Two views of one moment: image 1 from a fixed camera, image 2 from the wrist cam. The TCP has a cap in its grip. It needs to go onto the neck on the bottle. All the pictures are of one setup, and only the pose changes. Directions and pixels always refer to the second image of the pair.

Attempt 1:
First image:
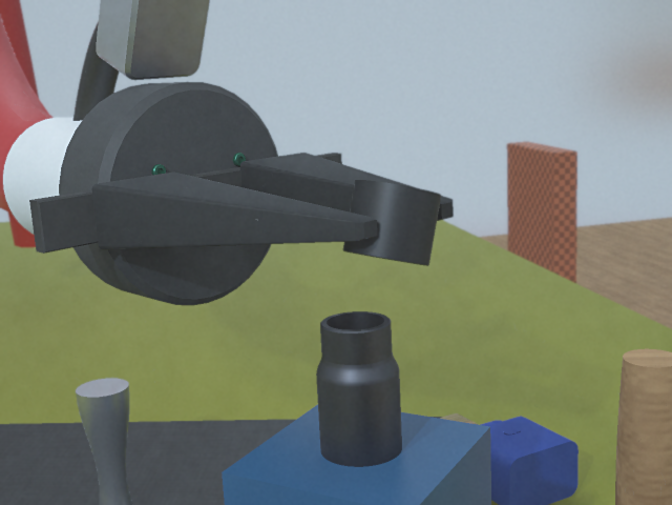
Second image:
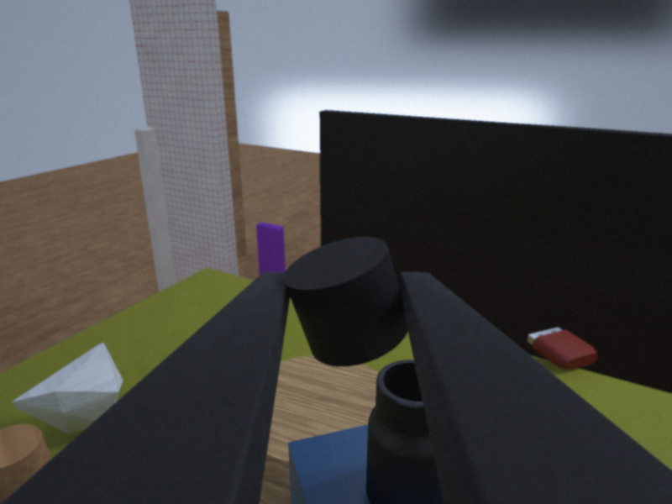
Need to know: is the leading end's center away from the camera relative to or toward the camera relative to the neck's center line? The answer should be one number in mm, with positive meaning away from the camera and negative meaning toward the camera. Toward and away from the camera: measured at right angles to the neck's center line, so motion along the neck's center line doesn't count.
-3.1
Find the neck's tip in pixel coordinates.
(414, 380)
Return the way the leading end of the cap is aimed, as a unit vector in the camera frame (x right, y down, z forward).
[0.30, 0.88, 0.36]
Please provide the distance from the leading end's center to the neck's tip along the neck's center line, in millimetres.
14.5 mm

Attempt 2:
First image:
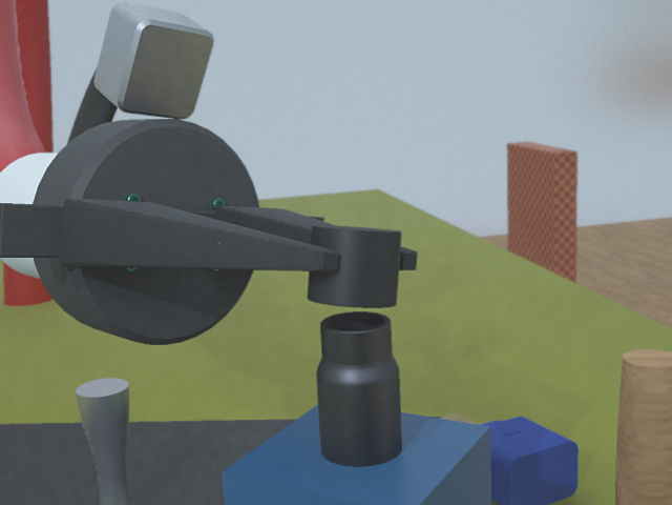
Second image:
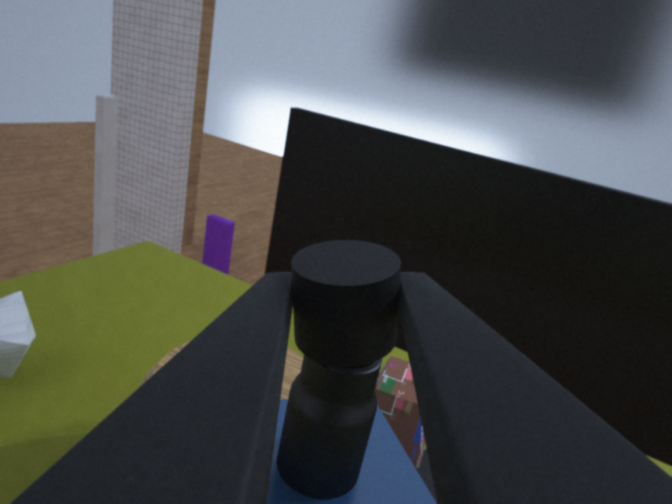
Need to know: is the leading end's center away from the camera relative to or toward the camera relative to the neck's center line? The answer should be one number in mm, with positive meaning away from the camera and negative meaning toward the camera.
-2.1
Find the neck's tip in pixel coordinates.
(344, 349)
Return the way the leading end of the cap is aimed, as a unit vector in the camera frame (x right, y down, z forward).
[0.00, 0.92, 0.40]
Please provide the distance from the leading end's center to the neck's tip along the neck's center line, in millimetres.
4.8 mm

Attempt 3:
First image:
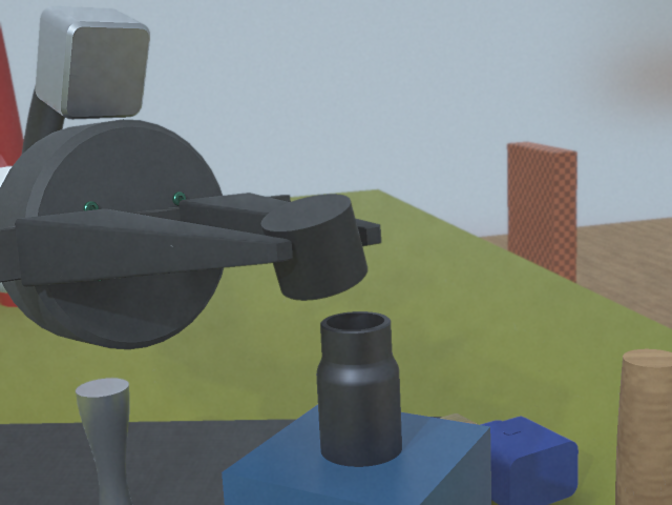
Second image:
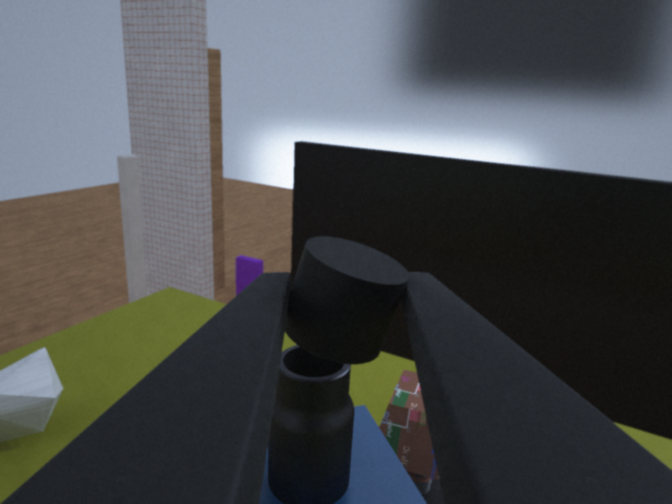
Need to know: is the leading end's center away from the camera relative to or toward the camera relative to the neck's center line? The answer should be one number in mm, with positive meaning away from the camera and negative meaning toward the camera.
-7.2
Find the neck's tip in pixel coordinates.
(313, 360)
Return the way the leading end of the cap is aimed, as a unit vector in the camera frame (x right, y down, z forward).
[-0.30, 0.90, 0.31]
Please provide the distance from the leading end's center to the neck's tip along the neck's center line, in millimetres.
11.4 mm

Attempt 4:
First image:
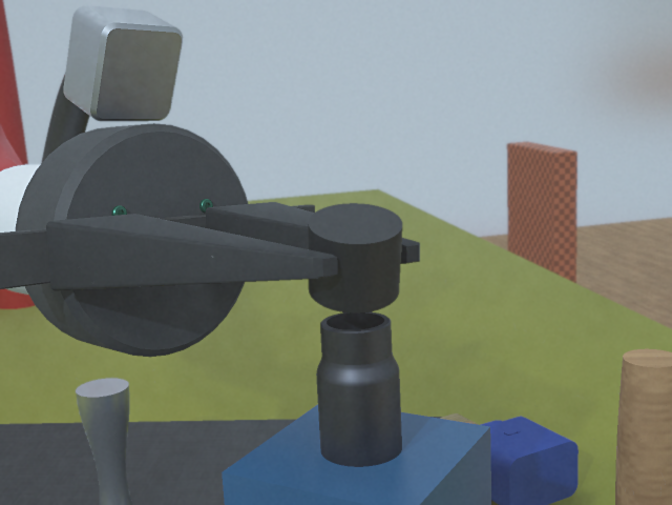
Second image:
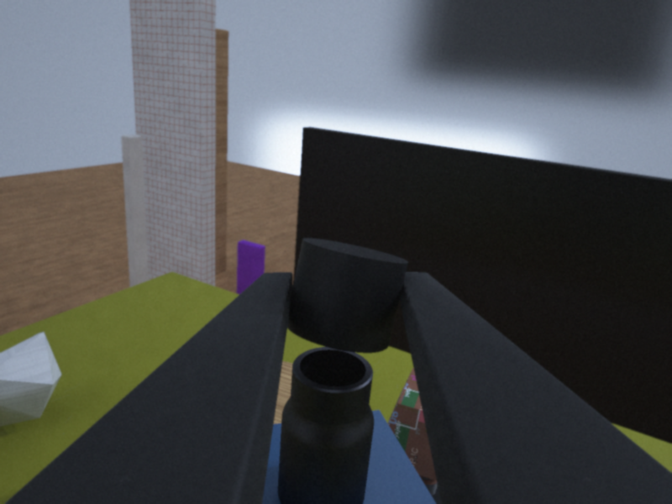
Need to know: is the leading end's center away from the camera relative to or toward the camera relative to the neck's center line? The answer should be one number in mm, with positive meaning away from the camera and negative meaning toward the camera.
0.2
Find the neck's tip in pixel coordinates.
(332, 367)
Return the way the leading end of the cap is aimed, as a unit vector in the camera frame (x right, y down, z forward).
[-0.21, 0.97, 0.10]
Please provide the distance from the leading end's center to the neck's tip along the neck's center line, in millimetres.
8.8 mm

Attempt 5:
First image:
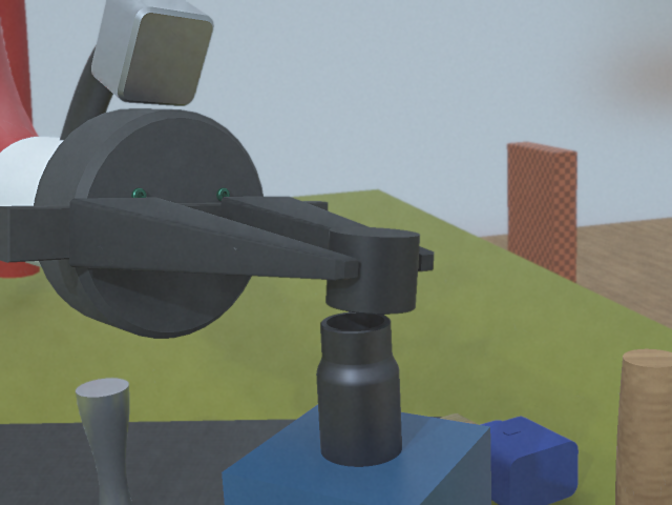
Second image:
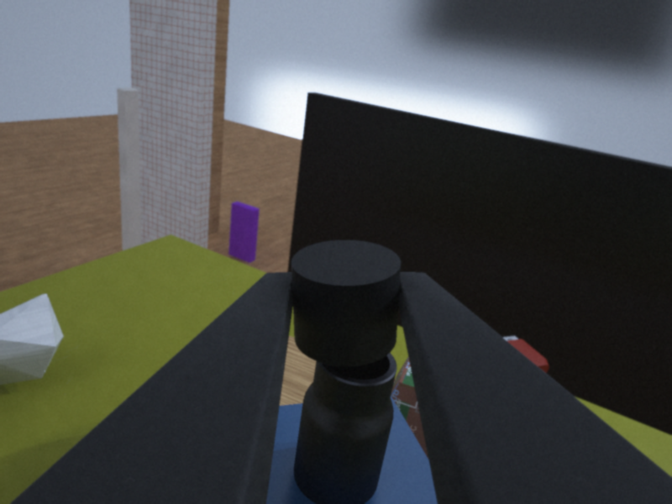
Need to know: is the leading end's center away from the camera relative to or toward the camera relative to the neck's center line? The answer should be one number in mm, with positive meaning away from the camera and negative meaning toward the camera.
2.1
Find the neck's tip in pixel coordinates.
(357, 358)
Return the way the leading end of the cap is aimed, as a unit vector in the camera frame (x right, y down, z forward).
[0.00, 0.92, 0.40]
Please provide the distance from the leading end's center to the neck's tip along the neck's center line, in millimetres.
4.0 mm

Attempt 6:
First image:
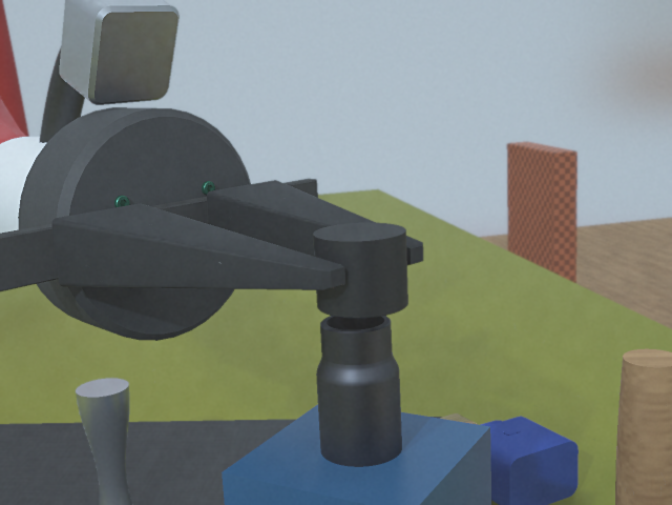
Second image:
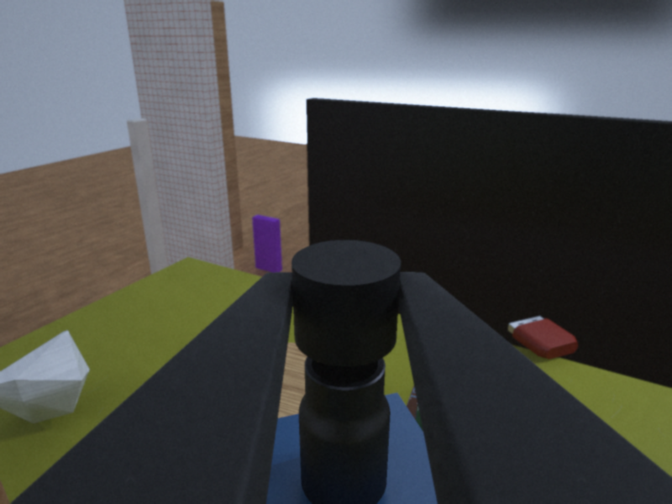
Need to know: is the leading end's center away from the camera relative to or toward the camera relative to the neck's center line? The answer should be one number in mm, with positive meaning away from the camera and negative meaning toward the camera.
3.3
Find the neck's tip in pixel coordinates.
(344, 362)
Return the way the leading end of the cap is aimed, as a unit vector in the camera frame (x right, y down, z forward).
[0.00, 0.92, 0.39]
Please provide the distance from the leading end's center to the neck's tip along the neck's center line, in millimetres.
5.1 mm
